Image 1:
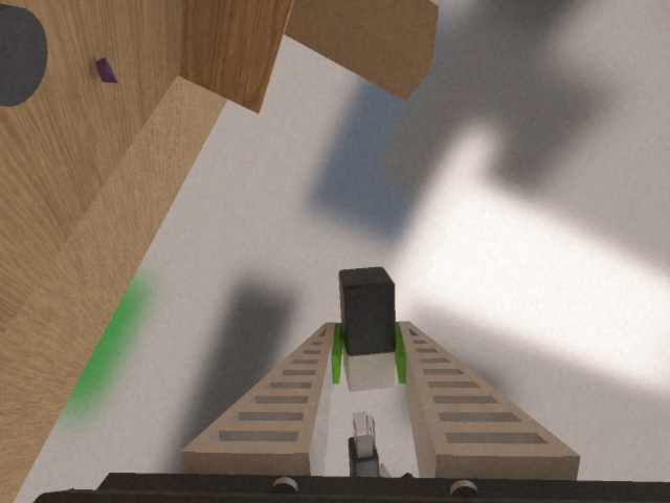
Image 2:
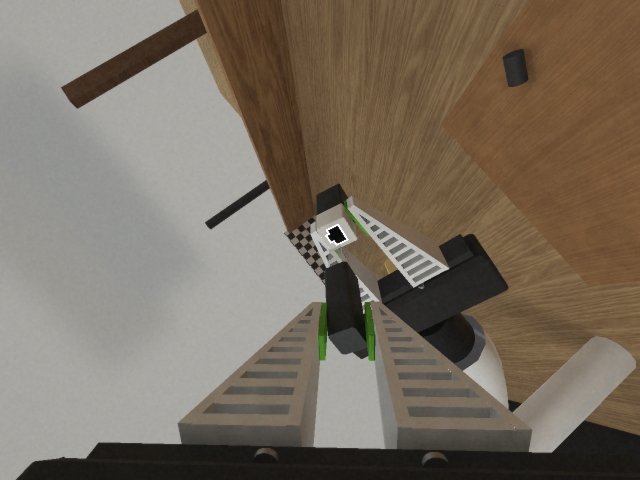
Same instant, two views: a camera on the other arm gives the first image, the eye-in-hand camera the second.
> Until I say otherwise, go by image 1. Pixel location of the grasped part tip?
(361, 420)
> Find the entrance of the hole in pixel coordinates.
(368, 375)
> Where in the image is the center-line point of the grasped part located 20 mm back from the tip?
(363, 455)
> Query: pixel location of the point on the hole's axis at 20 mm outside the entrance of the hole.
(369, 414)
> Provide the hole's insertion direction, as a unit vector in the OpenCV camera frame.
[-0.06, -0.96, -0.29]
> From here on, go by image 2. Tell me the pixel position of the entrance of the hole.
(337, 234)
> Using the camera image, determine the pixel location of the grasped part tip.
(339, 255)
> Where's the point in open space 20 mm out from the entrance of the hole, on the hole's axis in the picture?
(339, 255)
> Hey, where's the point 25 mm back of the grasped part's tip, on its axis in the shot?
(342, 288)
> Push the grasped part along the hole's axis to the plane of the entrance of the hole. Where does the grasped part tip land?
(336, 225)
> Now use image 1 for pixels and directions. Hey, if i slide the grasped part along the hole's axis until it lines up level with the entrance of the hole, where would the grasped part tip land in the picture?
(359, 367)
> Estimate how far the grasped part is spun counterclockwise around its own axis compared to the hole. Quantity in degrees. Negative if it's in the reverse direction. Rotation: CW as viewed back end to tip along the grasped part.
-2
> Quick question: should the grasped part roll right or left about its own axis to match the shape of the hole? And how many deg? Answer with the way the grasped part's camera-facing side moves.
2 degrees left
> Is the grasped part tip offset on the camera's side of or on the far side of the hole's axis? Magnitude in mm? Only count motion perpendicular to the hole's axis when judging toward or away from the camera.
6 mm to the far side
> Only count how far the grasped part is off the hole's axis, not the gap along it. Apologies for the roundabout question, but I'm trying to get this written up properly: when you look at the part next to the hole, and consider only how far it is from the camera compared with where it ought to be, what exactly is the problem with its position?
It's too far from the camera
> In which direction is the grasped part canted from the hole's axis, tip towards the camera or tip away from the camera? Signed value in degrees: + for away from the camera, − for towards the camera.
1
